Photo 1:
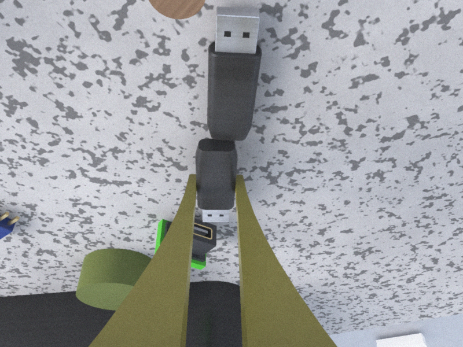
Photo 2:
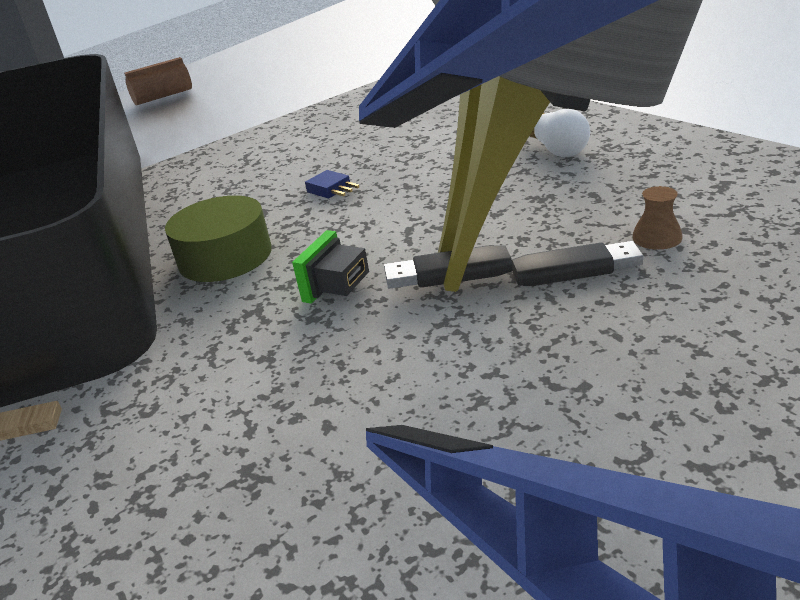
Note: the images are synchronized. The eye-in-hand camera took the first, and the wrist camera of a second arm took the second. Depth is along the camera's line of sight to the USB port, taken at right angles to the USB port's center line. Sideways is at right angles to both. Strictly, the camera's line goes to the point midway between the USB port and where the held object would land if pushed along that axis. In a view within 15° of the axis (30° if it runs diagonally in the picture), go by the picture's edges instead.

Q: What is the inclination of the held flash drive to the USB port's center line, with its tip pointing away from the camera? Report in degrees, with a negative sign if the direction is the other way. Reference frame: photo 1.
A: 22
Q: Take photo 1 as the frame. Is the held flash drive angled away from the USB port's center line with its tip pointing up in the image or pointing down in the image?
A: down
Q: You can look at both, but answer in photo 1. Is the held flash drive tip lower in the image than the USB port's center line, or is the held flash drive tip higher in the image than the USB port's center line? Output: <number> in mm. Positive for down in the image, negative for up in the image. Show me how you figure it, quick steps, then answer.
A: Tip at (215, 218), USB port at (200, 230)
Gap along the axis ≈ 13.6 mm
Pushed straight in, it lands at (200, 230)
Its miss has a component of 0.0 px down in the image
Scale that way ≈ 2.08 px/mm
Offset = 0.0 / 2.08 = 0.0 mm
So: 0.0
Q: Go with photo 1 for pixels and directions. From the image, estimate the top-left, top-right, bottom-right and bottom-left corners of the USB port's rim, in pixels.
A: (189, 221), (211, 229), (211, 238), (188, 231)
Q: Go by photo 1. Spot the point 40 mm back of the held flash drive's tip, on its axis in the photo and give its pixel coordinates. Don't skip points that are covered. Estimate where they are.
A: (216, 161)
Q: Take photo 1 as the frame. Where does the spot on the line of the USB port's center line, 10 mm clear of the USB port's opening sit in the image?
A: (211, 221)
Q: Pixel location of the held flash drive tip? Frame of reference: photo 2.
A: (385, 276)
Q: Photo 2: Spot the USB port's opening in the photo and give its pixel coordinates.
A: (356, 271)
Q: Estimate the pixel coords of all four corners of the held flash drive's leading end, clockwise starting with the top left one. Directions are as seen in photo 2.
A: (383, 263), (386, 279), (387, 289), (385, 273)
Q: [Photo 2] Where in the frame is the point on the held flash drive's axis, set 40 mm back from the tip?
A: (485, 261)
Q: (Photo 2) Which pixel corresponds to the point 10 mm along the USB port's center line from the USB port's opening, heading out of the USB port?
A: (377, 275)
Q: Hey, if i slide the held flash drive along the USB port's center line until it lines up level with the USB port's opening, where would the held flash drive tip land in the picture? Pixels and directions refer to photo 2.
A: (356, 271)
